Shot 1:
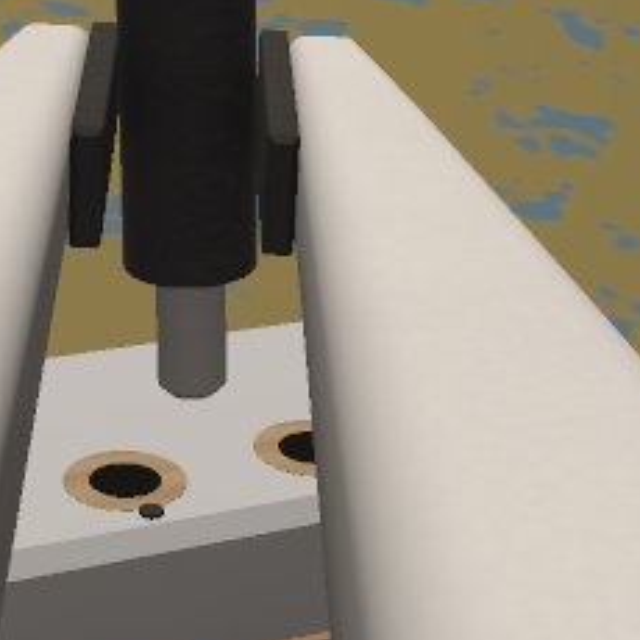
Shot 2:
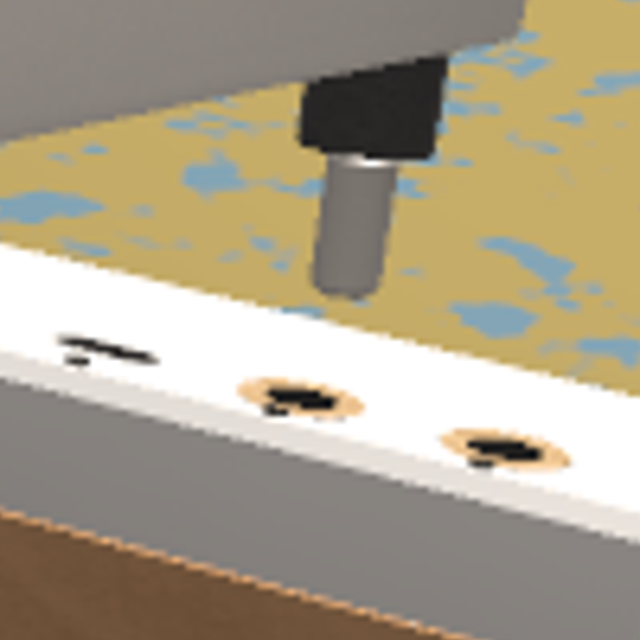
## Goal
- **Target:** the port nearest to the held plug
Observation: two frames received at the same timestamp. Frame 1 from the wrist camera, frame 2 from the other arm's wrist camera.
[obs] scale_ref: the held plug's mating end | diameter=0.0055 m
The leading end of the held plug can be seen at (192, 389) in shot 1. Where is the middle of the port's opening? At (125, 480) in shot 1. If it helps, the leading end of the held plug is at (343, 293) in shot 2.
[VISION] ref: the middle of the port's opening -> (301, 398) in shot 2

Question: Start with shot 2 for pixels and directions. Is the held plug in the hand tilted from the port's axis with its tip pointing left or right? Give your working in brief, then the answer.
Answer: Tip at (343, 293)
10 mm back along its center line: (363, 160)
If it were straight, that would be at (368, 162)
The difference has a component of 5.3 px left
At about 13.23 px/mm, that's 5.3 / 13.23 = 0.4 mm
Its back end leans asin(0.4 / 10) = 2° that way, so its tip points right
Answer: Right

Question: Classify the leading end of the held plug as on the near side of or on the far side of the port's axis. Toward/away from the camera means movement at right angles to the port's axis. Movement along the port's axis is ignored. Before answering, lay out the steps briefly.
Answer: Shot 2: tip at (343, 293), port at (301, 398)
Shot 1: tip at (192, 389), port at (125, 480)
Let g be the gap along the axis, d the offset away from shot 2's camera, and s the offset to the right in shot 2
s ≈ 1.7 mm
In shot 2 it looks 8.2 mm out along the axis: 0.97 g + 0.26 d = 8.2
In shot 1 it looks 5.1 mm across the axis (right is positive): -0.66 d + 0.75 s = 5.1
Solving: g = 10.0 mm, d = -5.8 mm
Answer: Near side

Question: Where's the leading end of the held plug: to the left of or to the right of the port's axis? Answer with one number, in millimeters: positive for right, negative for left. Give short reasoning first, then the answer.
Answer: Tip at (343, 293), port at (301, 398)
Gap along the axis ≈ 10.1 mm
Pushed straight in, it lands at (319, 421)
Its miss has a component of 21.9 px right
Scale that way ≈ 12.61 px/mm
Offset = 21.9 / 12.61 = 1.7 mm
Answer: 1.7
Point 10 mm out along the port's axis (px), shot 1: (128, 371)
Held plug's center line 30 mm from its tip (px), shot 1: (186, 28)
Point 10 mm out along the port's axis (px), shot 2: (324, 274)
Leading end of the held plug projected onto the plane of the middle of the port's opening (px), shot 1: (187, 501)
